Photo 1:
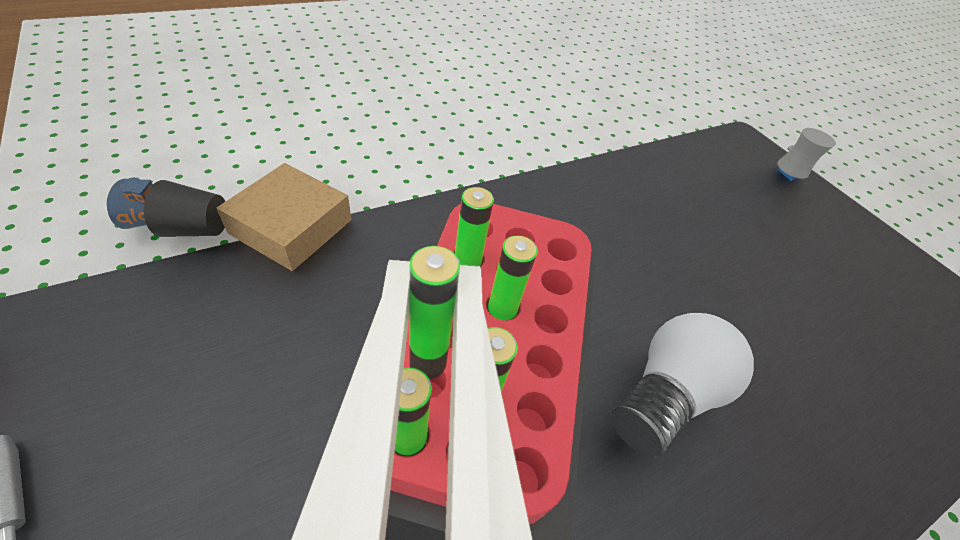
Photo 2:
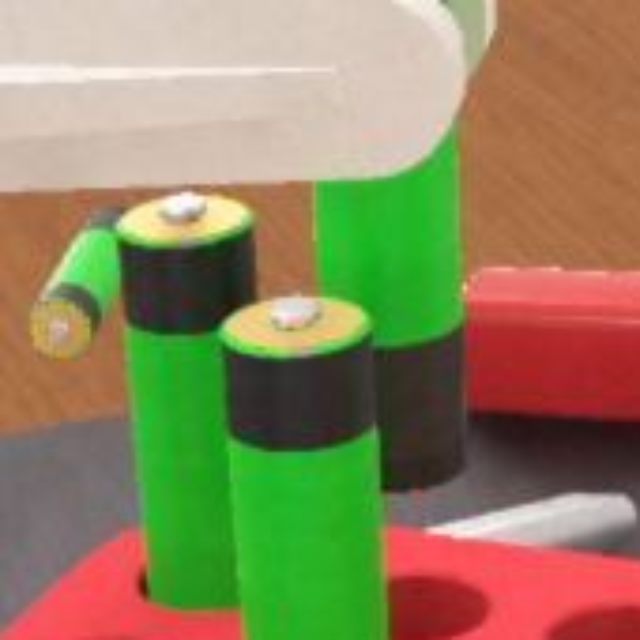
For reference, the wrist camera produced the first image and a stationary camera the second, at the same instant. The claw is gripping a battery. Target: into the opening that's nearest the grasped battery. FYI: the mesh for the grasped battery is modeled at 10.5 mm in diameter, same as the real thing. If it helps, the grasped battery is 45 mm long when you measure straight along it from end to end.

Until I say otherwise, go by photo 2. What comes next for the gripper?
It's lined up and straight, so push it straight in.
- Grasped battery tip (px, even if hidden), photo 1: (428, 362)
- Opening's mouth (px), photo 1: (426, 379)
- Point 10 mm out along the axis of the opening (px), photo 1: (427, 364)
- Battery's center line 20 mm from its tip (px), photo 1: (430, 325)
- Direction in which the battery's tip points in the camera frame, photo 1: [-0.12, 0.62, 0.77]
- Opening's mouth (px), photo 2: (412, 606)
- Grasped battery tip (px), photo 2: (398, 468)
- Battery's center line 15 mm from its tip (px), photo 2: (389, 282)
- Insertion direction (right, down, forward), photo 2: [0.10, 0.89, 0.44]
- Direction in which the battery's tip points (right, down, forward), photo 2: [0.10, 0.89, 0.44]
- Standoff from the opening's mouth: 11.7 mm
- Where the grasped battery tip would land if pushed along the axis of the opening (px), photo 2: (405, 605)
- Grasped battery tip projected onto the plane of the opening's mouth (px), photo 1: (426, 381)

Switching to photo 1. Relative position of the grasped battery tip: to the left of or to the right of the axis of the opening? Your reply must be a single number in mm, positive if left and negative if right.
0.0
